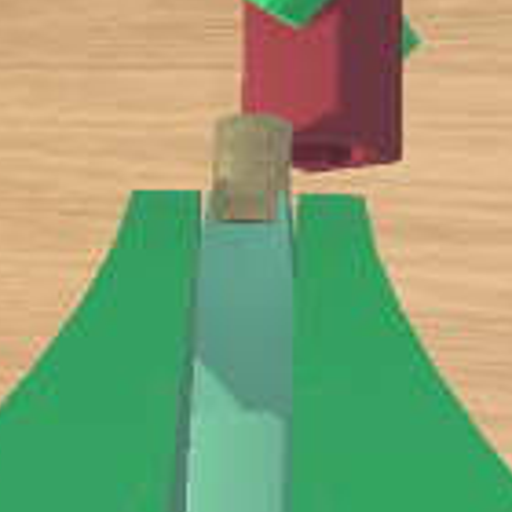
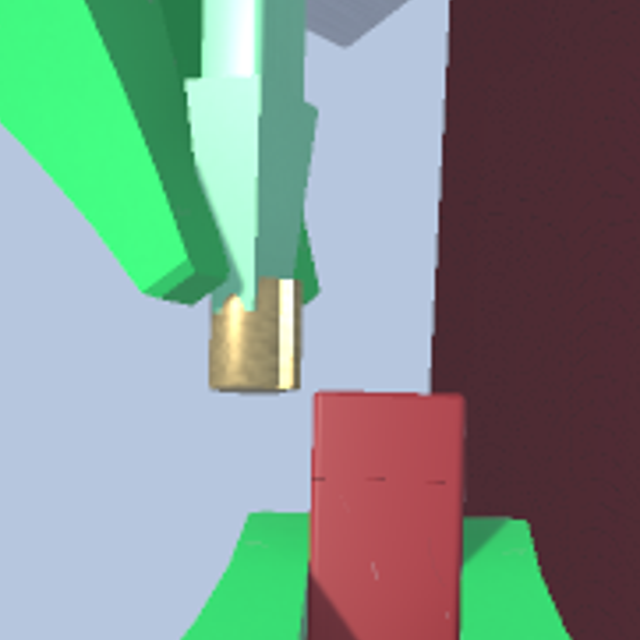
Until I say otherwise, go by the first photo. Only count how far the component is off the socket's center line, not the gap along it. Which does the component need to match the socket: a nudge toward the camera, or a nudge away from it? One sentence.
It needs a nudge away from the camera.
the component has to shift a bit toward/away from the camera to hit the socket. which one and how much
away, 10.5 mm
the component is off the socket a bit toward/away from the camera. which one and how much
toward, 10.5 mm
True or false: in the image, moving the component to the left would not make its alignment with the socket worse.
False
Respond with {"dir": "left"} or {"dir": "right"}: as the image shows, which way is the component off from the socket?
{"dir": "left"}
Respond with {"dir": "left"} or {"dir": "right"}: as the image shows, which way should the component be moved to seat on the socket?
{"dir": "right"}
